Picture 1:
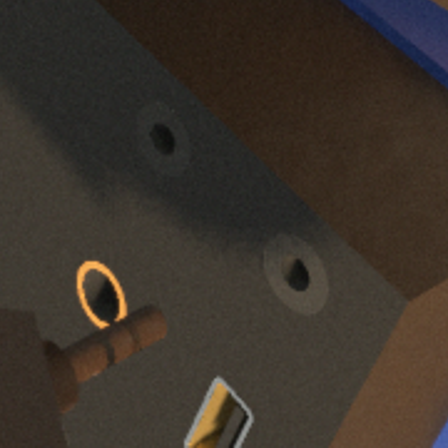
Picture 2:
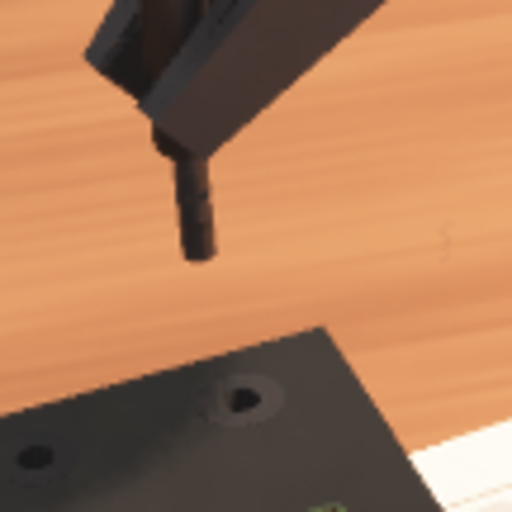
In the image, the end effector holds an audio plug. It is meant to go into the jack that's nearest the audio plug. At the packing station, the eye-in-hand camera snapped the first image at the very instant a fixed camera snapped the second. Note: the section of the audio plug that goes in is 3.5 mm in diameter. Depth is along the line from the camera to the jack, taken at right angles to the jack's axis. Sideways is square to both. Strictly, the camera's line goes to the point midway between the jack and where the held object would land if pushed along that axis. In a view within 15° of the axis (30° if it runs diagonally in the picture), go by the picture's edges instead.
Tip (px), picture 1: [157, 319]
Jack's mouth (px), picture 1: [295, 273]
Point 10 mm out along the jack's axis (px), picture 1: [233, 305]
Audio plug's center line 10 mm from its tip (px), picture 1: [85, 358]
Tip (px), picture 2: [199, 256]
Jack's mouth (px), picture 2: [240, 400]
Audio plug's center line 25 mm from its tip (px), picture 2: [177, 46]
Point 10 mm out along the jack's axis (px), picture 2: [231, 319]
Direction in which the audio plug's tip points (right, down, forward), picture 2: [0.07, 0.80, 0.59]
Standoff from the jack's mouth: 0.0187 m
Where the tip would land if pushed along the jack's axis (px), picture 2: [217, 409]
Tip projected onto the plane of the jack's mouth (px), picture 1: [277, 258]
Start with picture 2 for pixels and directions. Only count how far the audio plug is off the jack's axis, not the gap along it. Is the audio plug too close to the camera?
Yes.
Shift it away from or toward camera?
Away
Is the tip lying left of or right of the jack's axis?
Left
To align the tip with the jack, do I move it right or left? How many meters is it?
Right, 0.0024 m
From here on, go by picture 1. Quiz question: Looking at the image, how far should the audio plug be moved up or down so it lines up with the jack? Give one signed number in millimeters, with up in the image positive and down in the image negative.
-2.2 mm
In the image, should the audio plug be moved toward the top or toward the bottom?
Bottom
